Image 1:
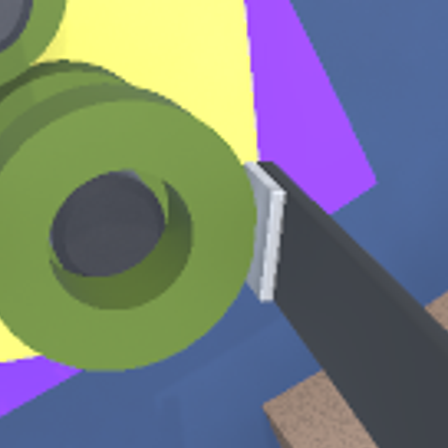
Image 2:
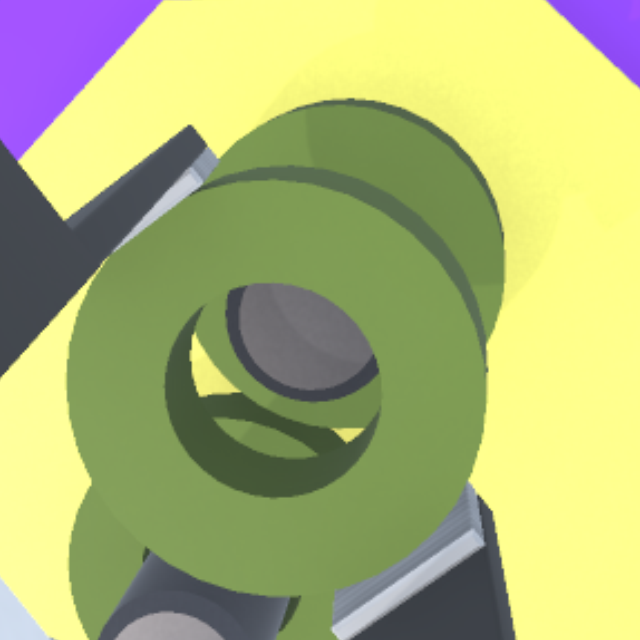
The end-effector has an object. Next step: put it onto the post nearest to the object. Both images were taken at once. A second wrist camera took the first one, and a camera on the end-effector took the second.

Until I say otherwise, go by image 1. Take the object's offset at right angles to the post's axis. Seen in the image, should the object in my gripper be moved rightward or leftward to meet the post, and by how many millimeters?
Rightward, 2 mm

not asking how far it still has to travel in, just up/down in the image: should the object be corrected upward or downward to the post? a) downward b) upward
a

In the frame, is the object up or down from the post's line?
It's up from the line in the frame.
